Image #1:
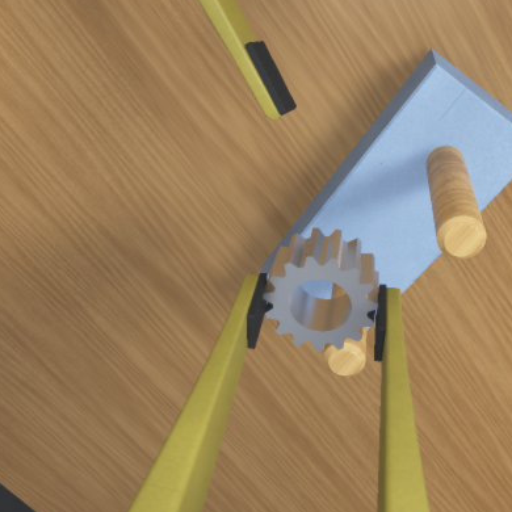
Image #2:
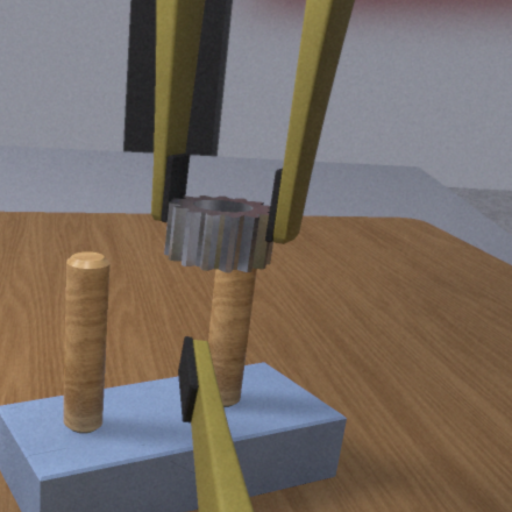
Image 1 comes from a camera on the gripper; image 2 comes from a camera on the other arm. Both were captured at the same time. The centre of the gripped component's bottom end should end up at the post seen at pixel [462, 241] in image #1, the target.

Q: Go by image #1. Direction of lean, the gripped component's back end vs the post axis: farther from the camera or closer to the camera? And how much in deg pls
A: farther, 2°

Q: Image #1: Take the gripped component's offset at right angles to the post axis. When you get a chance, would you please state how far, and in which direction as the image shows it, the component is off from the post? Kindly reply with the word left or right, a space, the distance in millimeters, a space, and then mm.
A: left 33 mm
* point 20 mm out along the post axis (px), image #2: [91, 181]
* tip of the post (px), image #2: [88, 256]
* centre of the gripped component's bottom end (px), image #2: [216, 257]
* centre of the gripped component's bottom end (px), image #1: [325, 274]

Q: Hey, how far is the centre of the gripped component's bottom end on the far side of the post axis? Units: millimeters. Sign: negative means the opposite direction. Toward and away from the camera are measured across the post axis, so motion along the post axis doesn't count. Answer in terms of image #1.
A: 7
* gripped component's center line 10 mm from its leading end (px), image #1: [321, 298]
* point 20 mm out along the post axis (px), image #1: [471, 285]
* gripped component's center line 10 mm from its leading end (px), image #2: [221, 218]
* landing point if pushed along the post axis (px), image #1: [326, 267]
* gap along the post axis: 3 mm
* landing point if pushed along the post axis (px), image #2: [215, 270]

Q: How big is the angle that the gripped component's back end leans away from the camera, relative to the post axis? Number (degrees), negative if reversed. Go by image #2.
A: 1
